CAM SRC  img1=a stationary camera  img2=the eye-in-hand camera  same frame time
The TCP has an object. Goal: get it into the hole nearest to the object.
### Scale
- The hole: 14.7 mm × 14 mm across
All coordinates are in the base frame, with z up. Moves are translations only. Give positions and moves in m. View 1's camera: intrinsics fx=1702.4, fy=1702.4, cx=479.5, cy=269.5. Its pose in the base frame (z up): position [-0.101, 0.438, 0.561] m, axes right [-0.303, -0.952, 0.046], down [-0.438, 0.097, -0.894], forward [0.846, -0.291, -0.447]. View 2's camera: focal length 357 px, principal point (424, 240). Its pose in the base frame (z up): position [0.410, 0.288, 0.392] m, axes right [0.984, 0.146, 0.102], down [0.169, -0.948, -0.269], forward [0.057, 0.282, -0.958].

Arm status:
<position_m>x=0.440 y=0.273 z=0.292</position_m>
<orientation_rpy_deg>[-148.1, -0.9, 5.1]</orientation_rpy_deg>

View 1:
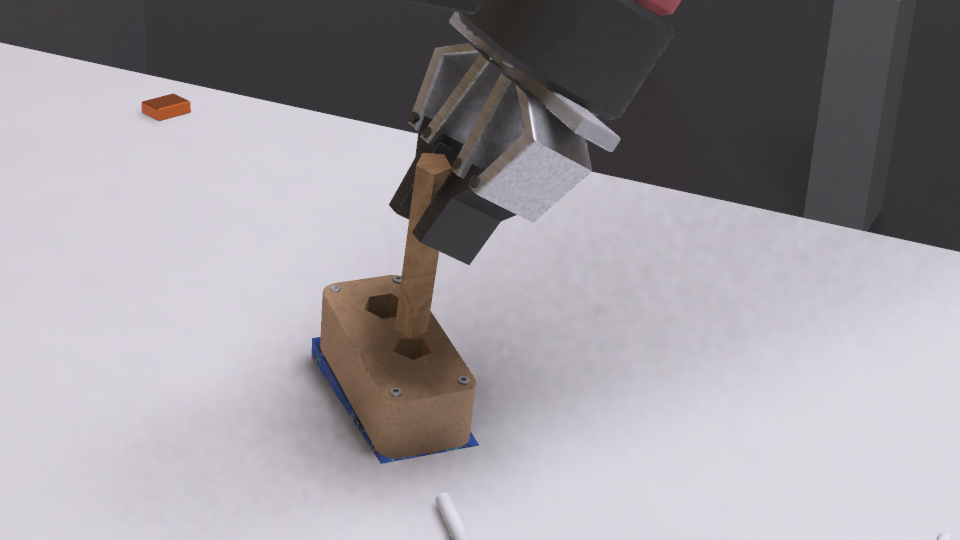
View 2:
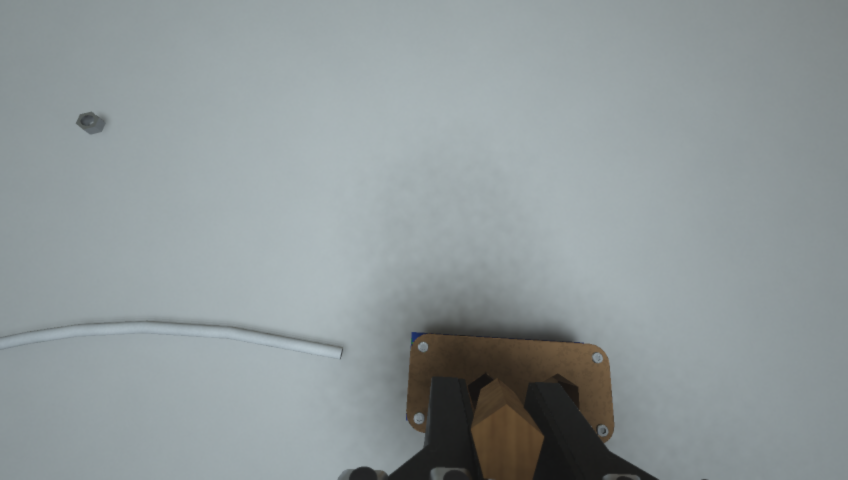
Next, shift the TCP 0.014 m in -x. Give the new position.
x=0.426 y=0.273 z=0.292
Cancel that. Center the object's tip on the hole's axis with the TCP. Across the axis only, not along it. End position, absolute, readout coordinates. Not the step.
x=0.437 y=0.273 z=0.292
